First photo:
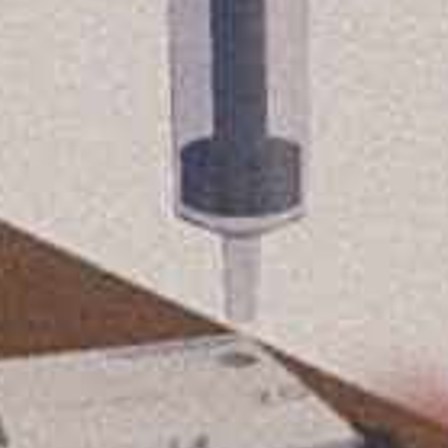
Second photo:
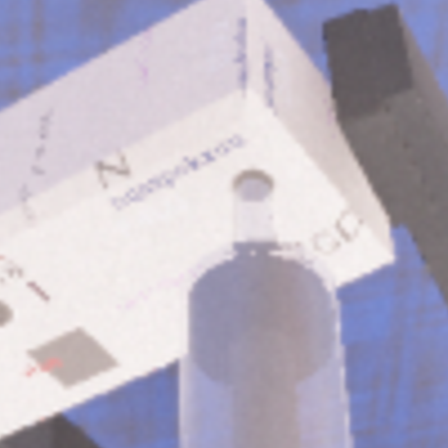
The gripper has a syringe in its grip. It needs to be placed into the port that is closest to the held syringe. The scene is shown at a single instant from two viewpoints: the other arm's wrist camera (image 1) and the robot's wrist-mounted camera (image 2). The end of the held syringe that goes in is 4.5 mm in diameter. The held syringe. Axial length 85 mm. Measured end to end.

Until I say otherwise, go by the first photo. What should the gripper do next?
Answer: Swing the syringe's tail end 5 degrees to the far side, pivoting on its tip. Move the syringe 0.5 mm left and 3.0 mm to the near side. Then slide it straight in.
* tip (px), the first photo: (241,317)
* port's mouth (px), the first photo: (236,359)
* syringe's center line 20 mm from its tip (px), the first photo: (240,155)
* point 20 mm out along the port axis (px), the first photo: (237,194)
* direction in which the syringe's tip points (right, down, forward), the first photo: [0.06, 0.97, 0.25]
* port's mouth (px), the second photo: (252,185)
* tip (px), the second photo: (252,191)
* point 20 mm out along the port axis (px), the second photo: (258,320)
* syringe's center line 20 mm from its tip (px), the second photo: (260,341)
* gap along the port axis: 4.3 mm
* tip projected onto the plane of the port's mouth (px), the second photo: (251,164)
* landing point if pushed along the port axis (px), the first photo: (241,350)
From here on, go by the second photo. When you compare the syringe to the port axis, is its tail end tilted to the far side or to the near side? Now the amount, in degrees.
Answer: 5 degrees to the far side
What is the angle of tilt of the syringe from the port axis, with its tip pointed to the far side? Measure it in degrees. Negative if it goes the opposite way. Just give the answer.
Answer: -5
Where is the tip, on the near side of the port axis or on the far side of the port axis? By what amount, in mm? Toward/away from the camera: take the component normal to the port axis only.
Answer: 3.0 mm to the near side
